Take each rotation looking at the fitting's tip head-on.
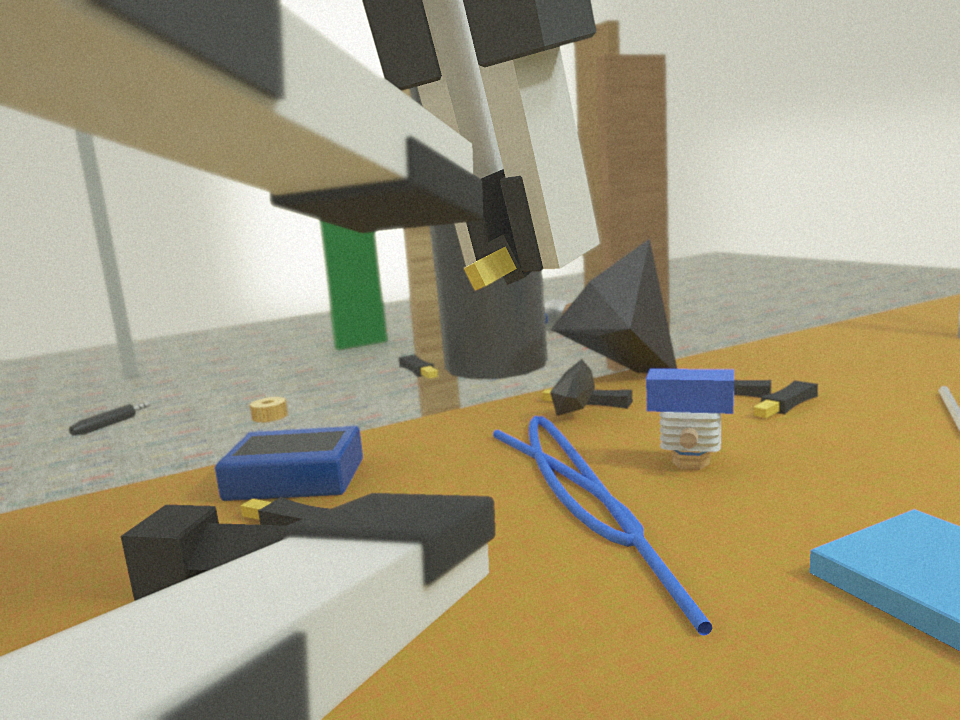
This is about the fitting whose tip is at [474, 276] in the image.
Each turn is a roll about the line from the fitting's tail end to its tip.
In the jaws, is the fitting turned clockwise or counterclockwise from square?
counterclockwise
